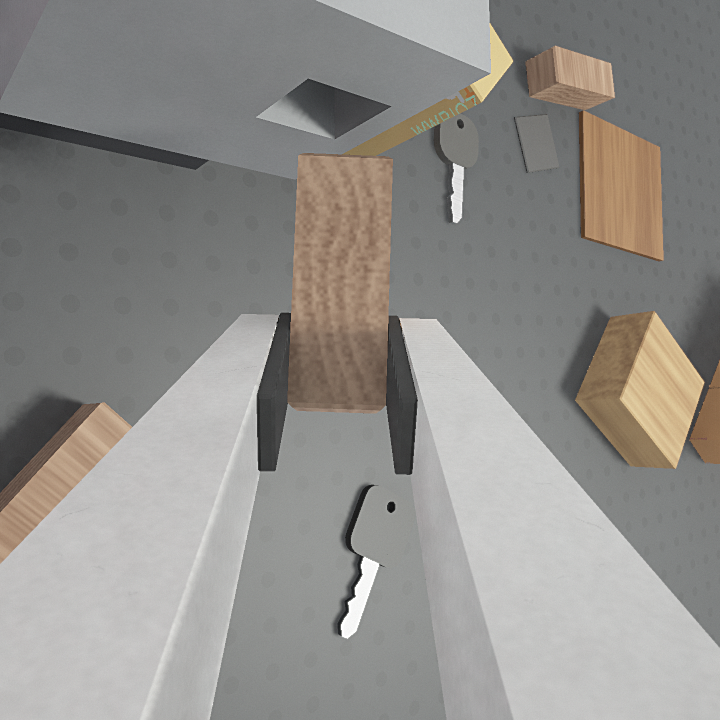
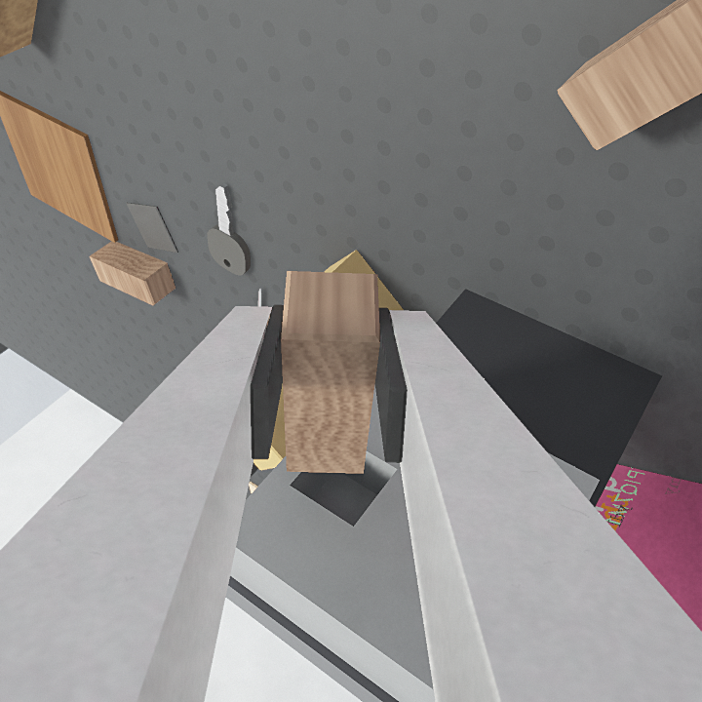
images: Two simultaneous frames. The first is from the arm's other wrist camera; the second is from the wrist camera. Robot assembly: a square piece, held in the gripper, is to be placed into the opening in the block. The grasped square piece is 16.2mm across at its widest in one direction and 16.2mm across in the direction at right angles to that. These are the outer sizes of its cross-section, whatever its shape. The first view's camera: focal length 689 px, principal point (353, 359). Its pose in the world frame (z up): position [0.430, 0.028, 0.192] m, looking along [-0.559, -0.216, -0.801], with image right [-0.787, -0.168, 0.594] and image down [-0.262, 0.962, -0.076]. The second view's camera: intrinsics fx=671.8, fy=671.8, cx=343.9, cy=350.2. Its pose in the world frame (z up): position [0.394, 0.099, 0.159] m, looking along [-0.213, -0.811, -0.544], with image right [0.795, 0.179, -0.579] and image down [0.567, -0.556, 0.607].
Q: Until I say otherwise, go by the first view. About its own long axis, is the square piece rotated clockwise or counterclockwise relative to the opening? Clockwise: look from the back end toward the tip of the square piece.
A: counterclockwise
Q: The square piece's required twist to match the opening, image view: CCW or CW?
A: CW
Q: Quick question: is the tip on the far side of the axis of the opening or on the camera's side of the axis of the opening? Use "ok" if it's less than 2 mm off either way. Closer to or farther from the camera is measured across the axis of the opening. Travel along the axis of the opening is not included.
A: far side
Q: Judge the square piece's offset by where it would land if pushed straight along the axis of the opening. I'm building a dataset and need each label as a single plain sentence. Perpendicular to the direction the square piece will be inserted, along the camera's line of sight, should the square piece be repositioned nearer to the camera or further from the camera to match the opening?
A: It should be repositioned nearer to the camera.
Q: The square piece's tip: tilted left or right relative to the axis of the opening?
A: right
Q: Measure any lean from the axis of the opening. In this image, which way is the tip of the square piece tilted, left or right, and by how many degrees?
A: Right, 3 degrees
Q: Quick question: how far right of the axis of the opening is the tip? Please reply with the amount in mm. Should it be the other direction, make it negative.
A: +4
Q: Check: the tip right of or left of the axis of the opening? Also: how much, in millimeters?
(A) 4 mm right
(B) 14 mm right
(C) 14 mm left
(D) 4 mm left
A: A
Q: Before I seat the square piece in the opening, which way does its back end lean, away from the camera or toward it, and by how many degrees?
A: Toward the camera, by 2 degrees.
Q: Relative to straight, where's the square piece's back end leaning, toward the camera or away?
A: It's leaning toward the camera.
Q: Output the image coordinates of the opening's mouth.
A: (322, 111)
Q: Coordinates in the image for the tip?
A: (345, 170)
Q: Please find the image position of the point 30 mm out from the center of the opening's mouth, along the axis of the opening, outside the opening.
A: (324, 276)
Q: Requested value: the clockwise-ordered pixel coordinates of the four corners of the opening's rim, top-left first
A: (255, 117), (308, 78), (391, 106), (334, 139)
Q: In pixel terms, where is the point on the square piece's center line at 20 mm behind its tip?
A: (341, 278)
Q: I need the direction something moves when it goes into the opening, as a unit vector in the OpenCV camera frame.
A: [-0.01, -1.00, 0.08]
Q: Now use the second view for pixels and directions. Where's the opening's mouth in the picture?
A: (343, 477)
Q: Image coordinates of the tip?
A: (325, 441)
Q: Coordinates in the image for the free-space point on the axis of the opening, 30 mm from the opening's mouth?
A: (343, 395)
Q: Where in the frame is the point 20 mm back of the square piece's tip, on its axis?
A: (328, 386)
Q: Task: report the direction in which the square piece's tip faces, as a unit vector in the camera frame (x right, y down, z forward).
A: [-0.04, 0.65, 0.76]
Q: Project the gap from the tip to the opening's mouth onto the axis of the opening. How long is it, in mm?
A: 10 mm
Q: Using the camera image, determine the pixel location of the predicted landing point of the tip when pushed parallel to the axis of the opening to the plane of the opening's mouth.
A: (326, 466)
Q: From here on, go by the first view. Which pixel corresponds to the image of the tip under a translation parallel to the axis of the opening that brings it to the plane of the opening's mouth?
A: (344, 118)
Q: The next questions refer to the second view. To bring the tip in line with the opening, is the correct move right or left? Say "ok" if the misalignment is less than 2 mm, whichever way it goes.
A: right
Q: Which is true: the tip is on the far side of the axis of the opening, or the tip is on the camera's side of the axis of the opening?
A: far side
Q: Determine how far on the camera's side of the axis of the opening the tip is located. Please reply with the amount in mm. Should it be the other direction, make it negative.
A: -3
